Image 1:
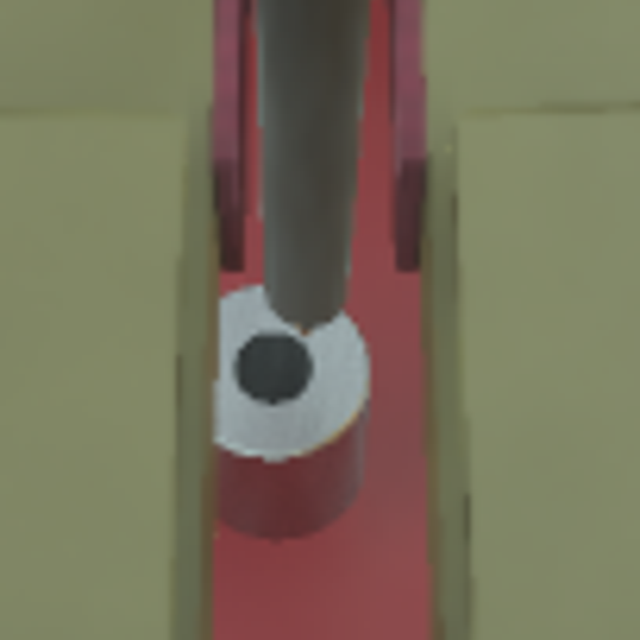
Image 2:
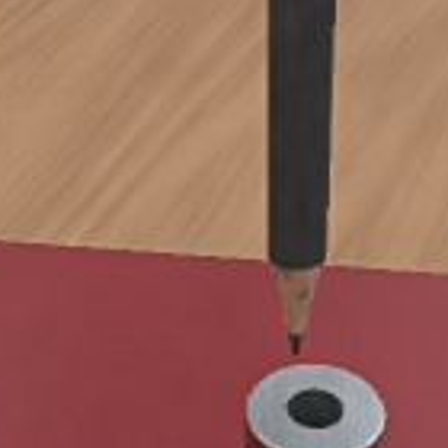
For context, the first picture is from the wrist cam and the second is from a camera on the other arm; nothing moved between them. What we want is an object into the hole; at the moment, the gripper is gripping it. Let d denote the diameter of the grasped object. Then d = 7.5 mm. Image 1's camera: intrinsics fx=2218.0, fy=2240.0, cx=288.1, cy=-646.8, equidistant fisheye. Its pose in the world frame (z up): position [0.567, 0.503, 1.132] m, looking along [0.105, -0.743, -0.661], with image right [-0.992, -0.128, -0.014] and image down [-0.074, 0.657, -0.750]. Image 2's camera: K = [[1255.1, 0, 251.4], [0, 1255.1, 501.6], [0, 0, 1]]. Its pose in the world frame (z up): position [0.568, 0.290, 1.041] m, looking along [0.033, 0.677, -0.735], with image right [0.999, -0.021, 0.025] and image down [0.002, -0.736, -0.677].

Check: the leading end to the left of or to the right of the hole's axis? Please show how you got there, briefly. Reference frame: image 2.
Leading end at [295, 353], hole at [315, 408]
Gap along the axis ≈ 9.8 mm
Pushed straight in, it lands at [291, 407]
Its miss has a component of 23.9 px left
Scale that way ≈ 7.23 px/mm
Offset = 23.9 / 7.23 = 3.3 mm
=> Left
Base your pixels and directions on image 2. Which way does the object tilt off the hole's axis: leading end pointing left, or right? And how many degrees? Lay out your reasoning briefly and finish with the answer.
Leading end at [295, 353]
30 mm back along its center line: [299, 138]
If it were straight, that would be at [308, 154]
The difference has a component of 10.9 px left
At about 8.61 px/mm, that's 10.9 / 8.61 = 1.3 mm
Its top leans asin(1.3 / 30) = 2° that way, so its leading end points right
=> 2° right
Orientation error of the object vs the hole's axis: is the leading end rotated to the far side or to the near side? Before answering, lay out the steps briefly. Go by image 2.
Leading end at [295, 353]
30 mm back along its center line: [299, 138]
If it were straight, that would be at [308, 154]
The difference has a component of 17.3 px to the far side
At about 4.67 px/mm, that's 17.3 / 4.67 = 3.7 mm
Its top leans asin(3.7 / 30) = 7° that way, so its leading end points to the near side
=> Near side
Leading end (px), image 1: [305, 333]
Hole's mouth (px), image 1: [273, 367]
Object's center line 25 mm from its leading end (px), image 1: [307, 253]
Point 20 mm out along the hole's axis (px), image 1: [269, 285]
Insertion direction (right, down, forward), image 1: [0.01, 0.75, 0.66]
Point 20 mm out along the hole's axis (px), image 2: [325, 293]
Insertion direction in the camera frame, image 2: [-0.03, 0.68, 0.74]
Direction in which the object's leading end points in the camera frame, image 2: [0.01, 0.76, 0.64]
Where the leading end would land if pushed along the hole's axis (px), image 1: [306, 372]
